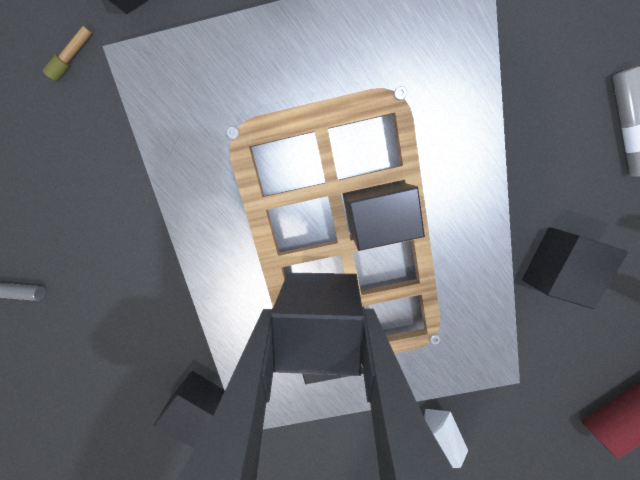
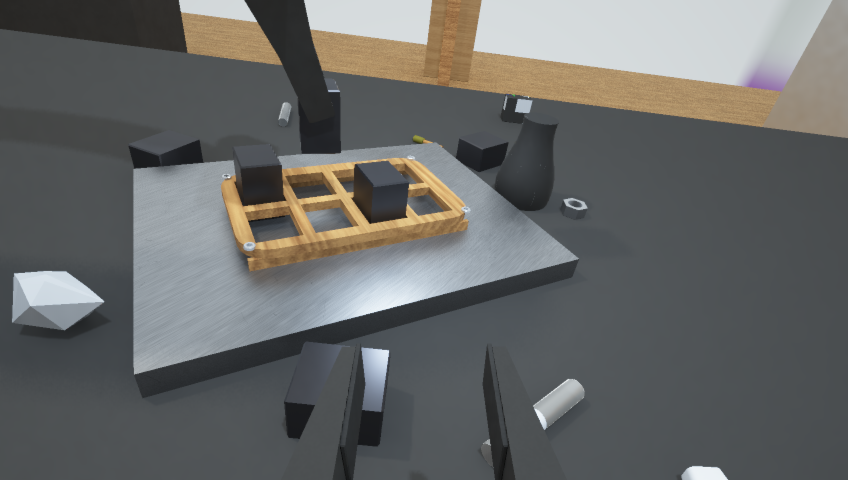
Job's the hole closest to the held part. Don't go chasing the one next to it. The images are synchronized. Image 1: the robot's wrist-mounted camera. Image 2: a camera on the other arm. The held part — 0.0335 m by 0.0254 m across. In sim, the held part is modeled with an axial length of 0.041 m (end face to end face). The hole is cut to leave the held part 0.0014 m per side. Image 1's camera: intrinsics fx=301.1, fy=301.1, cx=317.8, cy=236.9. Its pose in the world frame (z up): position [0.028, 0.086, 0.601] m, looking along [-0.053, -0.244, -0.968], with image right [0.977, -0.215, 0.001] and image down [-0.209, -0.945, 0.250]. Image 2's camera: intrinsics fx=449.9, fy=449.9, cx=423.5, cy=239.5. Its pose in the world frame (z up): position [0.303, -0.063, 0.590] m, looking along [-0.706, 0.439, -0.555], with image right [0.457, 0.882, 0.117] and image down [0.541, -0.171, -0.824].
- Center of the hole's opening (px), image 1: (315, 282)
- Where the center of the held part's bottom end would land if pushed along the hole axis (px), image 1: (321, 272)
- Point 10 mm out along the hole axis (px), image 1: (315, 289)

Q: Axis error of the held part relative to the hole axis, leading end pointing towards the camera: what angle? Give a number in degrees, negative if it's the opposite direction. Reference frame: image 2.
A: 3
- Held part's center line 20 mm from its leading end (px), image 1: (319, 316)
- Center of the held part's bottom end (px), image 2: (319, 145)
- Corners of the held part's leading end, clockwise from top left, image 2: (301, 138), (334, 138), (339, 153), (302, 154)
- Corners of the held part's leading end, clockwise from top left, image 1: (289, 273), (354, 274), (353, 317), (291, 315)
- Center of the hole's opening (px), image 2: (310, 184)
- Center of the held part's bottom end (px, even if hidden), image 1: (321, 295)
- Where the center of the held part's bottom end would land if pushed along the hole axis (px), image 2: (320, 186)

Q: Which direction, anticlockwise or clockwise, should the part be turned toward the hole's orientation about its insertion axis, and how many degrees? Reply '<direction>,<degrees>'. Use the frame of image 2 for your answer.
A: anticlockwise,12

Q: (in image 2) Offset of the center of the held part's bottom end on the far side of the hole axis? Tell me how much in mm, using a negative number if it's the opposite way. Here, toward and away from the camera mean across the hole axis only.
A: -3

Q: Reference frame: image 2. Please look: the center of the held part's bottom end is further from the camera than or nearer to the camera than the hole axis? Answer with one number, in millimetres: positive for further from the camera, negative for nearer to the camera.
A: -3
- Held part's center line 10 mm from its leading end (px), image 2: (319, 131)
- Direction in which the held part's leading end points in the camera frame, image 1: [0.06, -0.27, 0.96]
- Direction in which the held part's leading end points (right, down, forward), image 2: [-0.08, 0.85, 0.51]

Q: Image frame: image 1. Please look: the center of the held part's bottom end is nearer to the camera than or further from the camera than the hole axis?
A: Nearer

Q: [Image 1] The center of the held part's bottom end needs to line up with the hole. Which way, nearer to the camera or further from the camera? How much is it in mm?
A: 7 mm further
